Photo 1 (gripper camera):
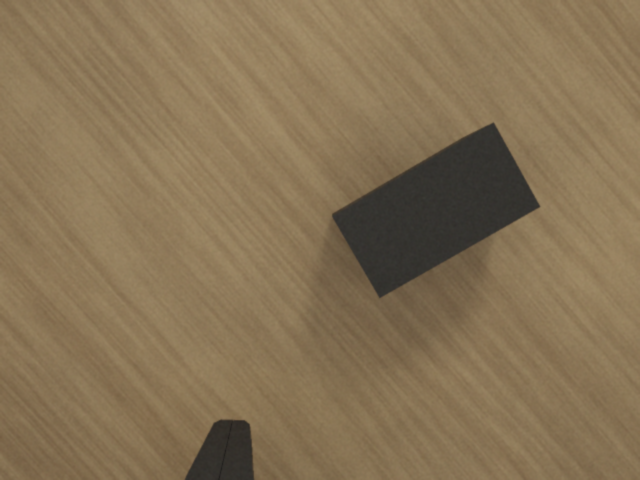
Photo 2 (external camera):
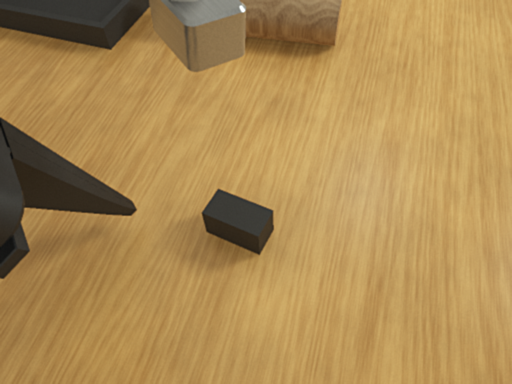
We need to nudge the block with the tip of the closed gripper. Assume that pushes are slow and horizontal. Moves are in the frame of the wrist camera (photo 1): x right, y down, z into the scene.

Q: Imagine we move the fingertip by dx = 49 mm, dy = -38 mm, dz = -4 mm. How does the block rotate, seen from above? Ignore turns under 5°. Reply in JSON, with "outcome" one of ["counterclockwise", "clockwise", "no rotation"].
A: {"outcome": "no rotation"}
